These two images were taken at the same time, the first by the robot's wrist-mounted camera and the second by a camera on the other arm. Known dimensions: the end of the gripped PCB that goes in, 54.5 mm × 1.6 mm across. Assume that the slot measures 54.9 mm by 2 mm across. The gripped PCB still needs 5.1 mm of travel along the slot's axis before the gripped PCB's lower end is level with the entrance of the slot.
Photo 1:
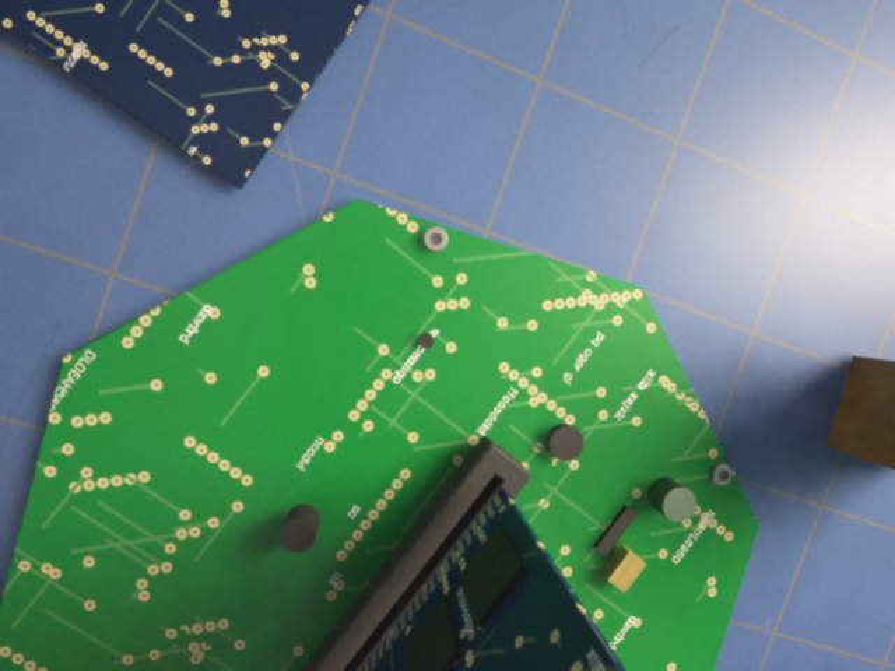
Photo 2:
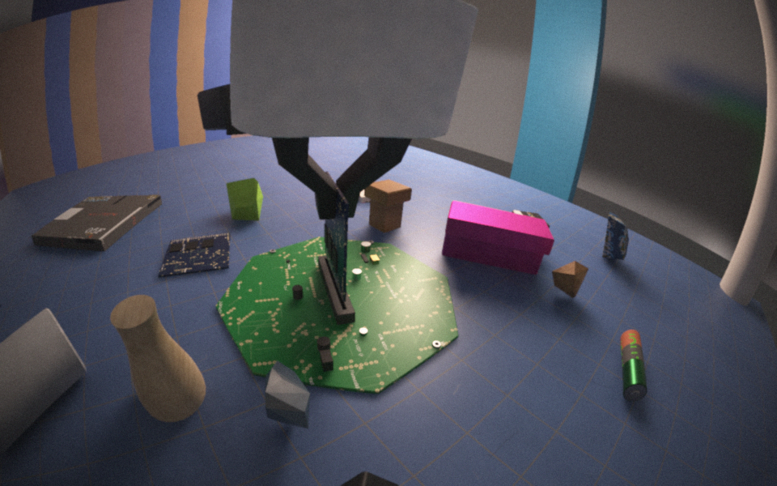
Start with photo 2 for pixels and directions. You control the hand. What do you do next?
It's lined up and straight, so push it straight in.
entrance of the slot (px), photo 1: (407, 596)
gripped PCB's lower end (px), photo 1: (408, 613)
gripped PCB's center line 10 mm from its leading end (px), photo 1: (412, 653)
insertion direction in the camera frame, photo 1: [-0.13, -0.08, 0.99]
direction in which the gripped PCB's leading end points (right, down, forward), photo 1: [-0.13, -0.08, 0.99]
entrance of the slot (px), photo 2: (334, 281)
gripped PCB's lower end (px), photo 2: (334, 274)
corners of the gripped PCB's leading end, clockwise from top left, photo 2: (325, 252), (327, 252), (345, 300), (342, 301)
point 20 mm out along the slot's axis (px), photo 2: (334, 252)
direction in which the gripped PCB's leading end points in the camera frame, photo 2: [-0.09, 0.88, 0.46]
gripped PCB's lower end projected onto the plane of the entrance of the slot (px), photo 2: (334, 281)
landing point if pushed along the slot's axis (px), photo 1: (406, 596)
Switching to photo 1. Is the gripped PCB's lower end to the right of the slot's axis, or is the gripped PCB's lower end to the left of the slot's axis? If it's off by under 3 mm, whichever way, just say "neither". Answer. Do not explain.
neither
